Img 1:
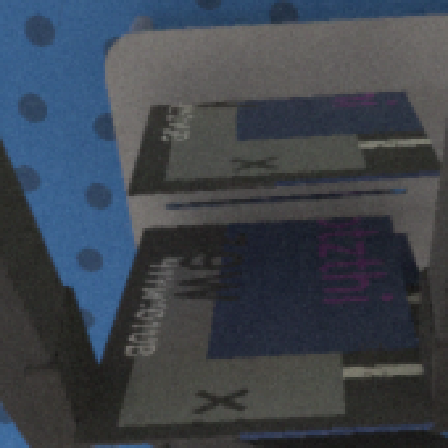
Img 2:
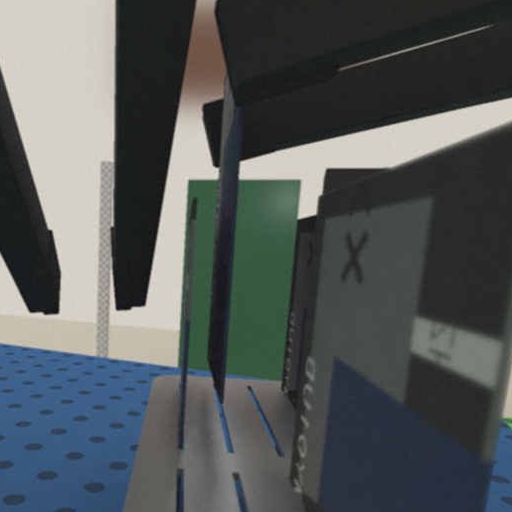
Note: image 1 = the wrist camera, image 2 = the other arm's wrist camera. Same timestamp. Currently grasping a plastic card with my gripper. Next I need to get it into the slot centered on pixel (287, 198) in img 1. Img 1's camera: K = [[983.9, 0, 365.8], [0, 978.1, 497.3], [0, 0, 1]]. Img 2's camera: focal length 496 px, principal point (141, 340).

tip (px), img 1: (268, 223)
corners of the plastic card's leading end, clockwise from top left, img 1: (150, 226), (384, 215), (384, 219), (151, 230)
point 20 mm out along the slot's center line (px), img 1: (290, 232)
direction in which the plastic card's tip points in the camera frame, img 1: [-0.06, -0.60, 0.80]
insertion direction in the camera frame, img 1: [-0.10, -0.60, 0.80]
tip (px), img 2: (213, 377)
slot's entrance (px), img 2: (221, 411)
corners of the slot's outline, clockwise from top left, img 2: (212, 384), (217, 384), (233, 451), (227, 451)
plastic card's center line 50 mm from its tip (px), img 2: (226, 186)
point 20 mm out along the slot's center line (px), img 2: (226, 336)
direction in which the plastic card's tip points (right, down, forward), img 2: [-0.04, 0.99, 0.14]
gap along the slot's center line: 7.9 mm
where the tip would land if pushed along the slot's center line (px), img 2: (211, 405)
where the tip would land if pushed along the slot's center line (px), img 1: (267, 210)

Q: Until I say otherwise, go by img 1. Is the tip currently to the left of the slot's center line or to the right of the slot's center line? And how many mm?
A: left, 4.6 mm

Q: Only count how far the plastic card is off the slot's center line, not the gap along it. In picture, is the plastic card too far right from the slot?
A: No

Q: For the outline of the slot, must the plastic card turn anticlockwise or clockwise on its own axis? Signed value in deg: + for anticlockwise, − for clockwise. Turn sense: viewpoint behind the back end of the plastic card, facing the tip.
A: 0

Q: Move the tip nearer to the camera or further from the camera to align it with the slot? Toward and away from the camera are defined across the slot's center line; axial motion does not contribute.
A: nearer

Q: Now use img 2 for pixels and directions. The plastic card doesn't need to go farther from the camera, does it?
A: No, it doesn't.

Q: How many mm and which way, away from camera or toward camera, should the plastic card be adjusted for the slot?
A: 4.4 mm toward the camera.

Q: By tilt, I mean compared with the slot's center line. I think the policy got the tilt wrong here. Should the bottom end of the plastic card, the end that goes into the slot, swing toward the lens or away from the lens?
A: away

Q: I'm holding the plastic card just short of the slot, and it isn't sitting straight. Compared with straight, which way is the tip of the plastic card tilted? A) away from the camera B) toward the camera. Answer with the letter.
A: B
